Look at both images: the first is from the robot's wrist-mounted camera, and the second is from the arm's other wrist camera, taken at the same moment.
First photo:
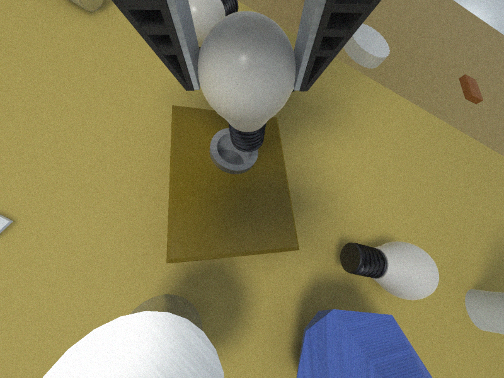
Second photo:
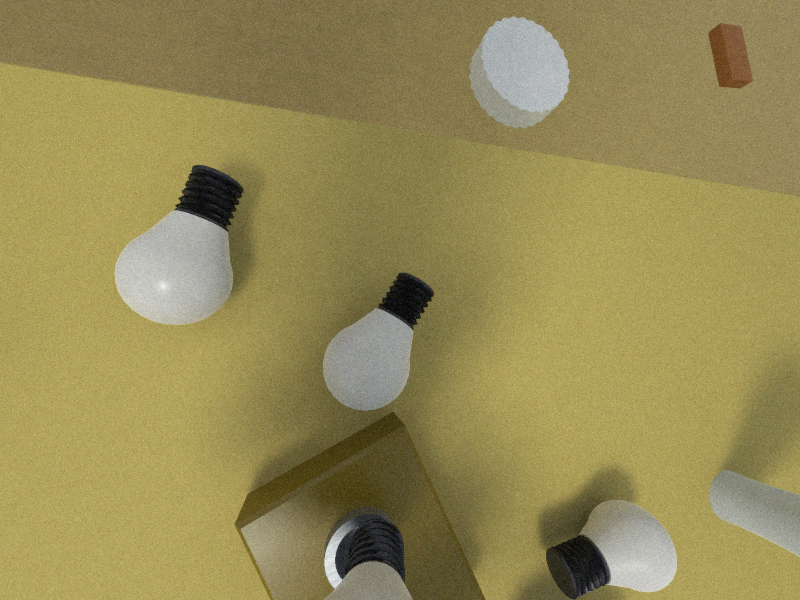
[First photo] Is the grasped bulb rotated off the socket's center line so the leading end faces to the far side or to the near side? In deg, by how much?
5° to the far side
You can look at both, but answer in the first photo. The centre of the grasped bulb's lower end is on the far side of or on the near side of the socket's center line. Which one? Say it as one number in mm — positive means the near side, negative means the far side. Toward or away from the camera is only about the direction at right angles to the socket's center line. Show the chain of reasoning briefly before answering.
The first photo: leading end at [247, 138], socket at [235, 148]
The second photo: leading end at [377, 543], socket at [363, 555]
Let g be the gap along the axis, d the offset away from the first photo's camera, and s the offset to the right in the first photo
s ≈ 3.7 mm
In the first photo it looks 7.0 mm out along the axis: 0.55 g + 0.84 d - 0.03 s = 7.0
In the second photo it looks -1.3 mm out along the axis: 0.56 g - 0.81 d + 0.17 s = -1.3
Solving: g = 4.5 mm, d = 5.5 mm
Final answer: -5.5
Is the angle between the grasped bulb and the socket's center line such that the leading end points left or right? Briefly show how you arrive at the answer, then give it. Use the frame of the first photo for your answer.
Leading end at [247, 138]
50 mm back along its center line: [246, 31]
If it were straight, that would be at [294, 38]
The difference has a component of 46.2 px left
At about 3.74 px/mm, that's 46.2 / 3.74 = 12.4 mm
Its tail end leans asin(12.4 / 50) = 14° that way, so its leading end points right
Final answer: right
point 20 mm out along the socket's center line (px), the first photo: [244, 123]
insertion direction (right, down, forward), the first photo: [-0.28, 0.34, 0.90]
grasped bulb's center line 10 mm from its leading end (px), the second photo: [375, 571]
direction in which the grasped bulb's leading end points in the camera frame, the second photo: [0.00, 0.00, 1.00]
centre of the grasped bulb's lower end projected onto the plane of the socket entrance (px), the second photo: [375, 535]
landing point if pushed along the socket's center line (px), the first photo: [245, 143]
